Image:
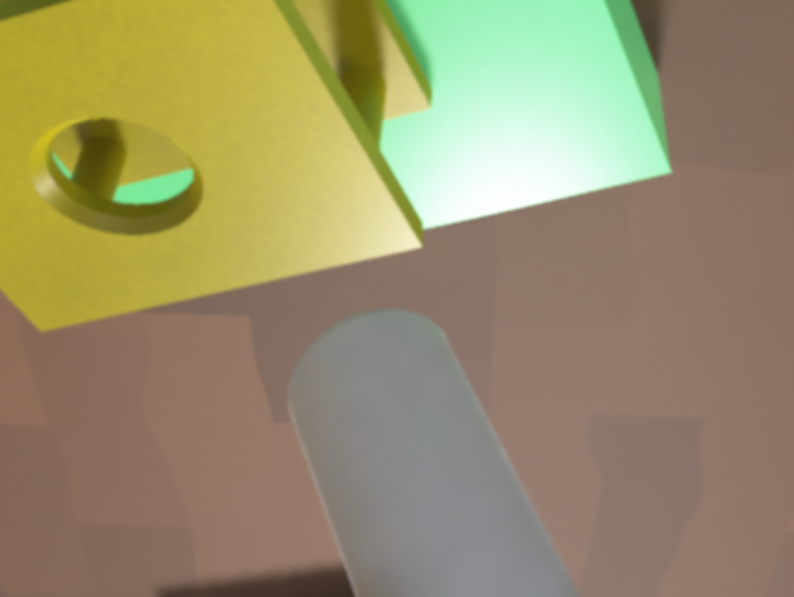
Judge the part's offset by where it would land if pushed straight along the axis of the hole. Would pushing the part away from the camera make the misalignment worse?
No
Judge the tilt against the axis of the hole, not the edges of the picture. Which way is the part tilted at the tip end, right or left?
Left
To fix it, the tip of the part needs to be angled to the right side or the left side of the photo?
It needs to be angled to the right side.
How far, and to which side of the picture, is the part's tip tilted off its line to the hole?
22° to the left
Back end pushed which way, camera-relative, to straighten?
Away from the camera.
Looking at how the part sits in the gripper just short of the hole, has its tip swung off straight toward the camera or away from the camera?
Its tip has swung 13° away from the camera.
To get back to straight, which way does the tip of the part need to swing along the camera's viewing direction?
Toward the camera
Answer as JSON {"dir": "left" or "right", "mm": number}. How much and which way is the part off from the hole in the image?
{"dir": "right", "mm": 23}
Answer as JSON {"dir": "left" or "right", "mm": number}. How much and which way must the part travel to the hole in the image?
{"dir": "left", "mm": 23}
